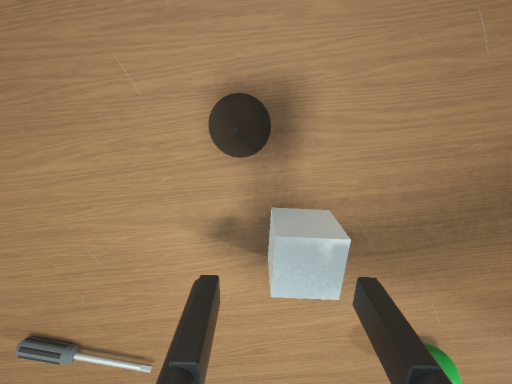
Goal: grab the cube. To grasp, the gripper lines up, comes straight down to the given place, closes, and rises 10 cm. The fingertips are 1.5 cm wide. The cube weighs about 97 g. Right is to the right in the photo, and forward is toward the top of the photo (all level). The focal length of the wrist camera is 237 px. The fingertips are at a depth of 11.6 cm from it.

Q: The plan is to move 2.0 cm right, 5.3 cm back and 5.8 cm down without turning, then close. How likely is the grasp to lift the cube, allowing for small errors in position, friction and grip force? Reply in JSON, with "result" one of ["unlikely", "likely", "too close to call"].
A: {"result": "unlikely"}

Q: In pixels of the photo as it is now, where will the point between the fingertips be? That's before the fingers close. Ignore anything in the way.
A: (300, 292)
